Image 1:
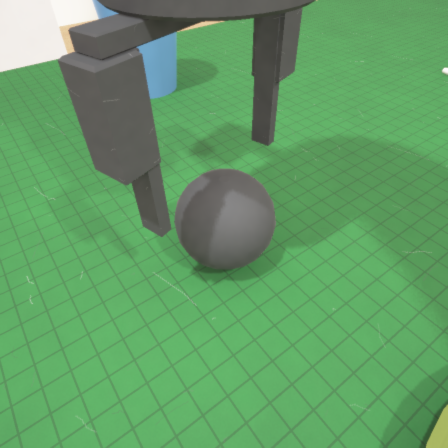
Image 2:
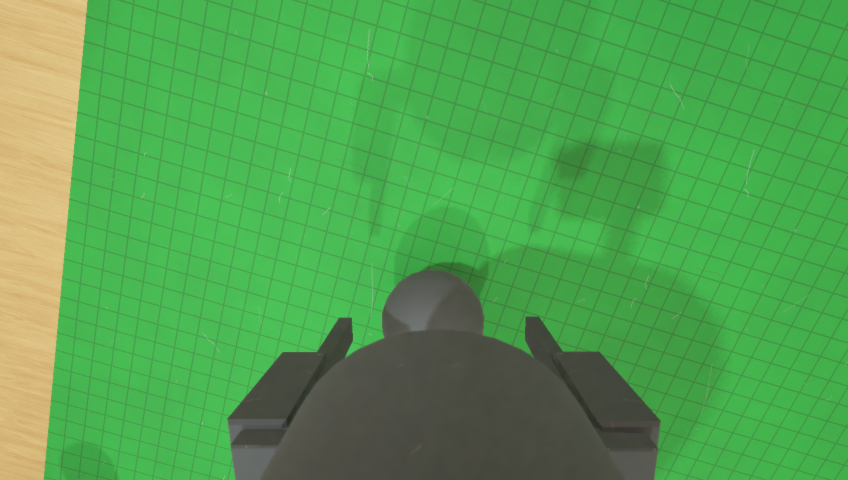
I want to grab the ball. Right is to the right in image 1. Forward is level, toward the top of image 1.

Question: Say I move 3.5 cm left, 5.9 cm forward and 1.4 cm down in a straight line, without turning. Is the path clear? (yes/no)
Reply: yes
